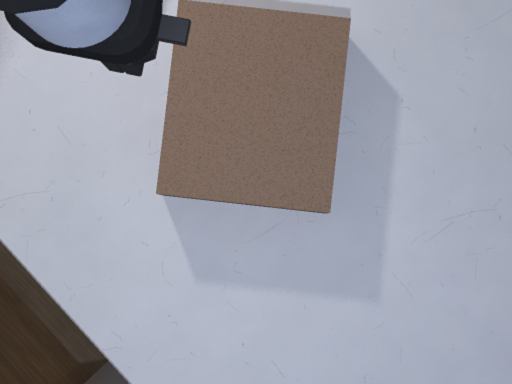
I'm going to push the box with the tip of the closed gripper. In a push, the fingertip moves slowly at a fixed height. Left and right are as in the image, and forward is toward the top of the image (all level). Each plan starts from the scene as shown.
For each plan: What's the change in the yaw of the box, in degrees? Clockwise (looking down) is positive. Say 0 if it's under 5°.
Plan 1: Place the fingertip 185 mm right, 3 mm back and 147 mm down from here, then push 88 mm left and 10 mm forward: -11
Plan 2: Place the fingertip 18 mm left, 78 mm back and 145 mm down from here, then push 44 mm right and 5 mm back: -15
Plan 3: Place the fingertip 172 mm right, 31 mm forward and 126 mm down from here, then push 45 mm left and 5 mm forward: -13
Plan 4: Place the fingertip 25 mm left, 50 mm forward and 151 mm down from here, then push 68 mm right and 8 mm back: 15
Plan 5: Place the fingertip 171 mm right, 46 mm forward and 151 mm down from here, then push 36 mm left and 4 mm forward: -13
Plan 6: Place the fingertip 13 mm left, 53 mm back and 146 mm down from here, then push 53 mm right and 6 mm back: -18
